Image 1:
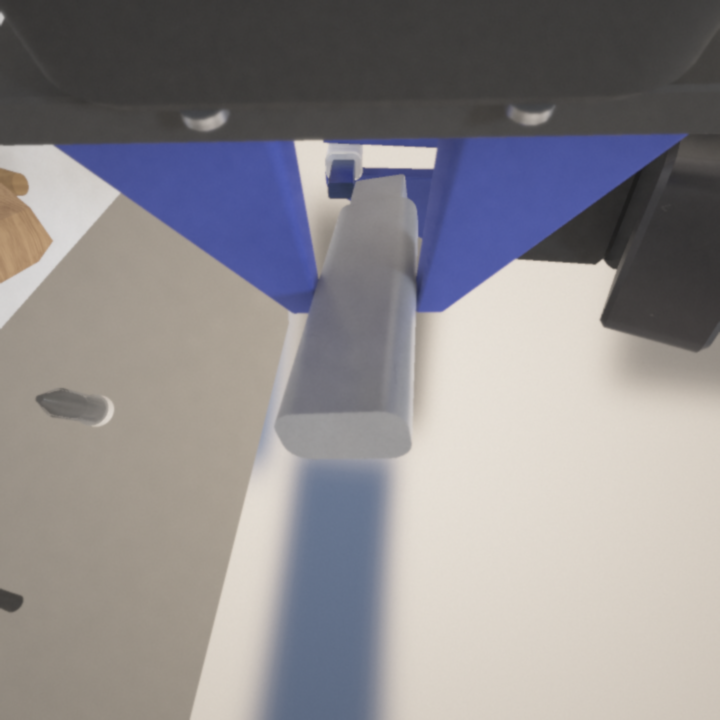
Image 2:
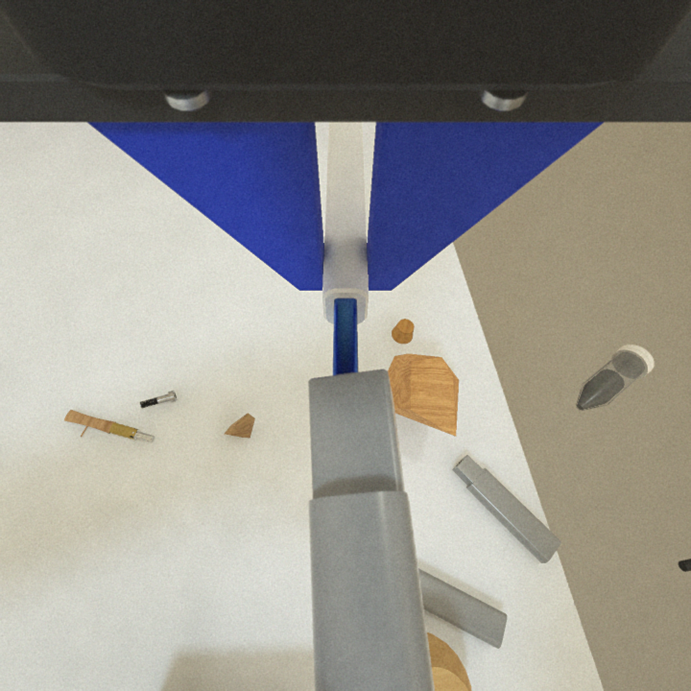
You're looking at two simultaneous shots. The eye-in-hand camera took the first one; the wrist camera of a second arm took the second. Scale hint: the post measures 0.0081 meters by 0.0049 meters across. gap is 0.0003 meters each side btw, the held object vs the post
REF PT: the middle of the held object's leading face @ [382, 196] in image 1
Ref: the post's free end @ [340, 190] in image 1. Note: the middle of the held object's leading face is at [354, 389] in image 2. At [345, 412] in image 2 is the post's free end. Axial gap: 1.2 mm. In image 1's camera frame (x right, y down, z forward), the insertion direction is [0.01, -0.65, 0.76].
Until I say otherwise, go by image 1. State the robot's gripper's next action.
Tilt the held object's rear end 5.7 deg to the right and 4.5 deg nearer to the camera, pivoting on its leading end. Turn it 9.6 deg clockwise, as seen from its rear end. Shift the held object 12.7 mm to the left and 0.9 mm nearer to the camera. Then slide it straight on.
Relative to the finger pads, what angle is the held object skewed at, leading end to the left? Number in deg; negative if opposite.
-5.8
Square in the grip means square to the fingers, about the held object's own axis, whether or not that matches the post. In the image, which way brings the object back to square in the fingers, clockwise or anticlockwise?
clockwise
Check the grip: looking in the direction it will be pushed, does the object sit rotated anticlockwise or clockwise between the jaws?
It sits rotated anticlockwise between the jaws.
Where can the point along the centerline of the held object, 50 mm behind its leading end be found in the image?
[366, 293]
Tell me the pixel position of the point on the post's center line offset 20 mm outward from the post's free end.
[337, 216]
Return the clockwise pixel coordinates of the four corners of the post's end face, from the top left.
[327, 182], [353, 182], [354, 198], [328, 199]
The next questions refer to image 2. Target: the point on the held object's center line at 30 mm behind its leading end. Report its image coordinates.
[373, 614]
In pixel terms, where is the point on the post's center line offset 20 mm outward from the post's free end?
[345, 530]
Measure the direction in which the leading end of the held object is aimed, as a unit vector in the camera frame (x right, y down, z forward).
[-0.07, -0.90, 0.43]
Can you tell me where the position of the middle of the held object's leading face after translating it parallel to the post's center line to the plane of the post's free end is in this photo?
[353, 382]
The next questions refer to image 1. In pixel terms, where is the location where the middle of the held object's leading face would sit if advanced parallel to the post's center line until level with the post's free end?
[382, 194]
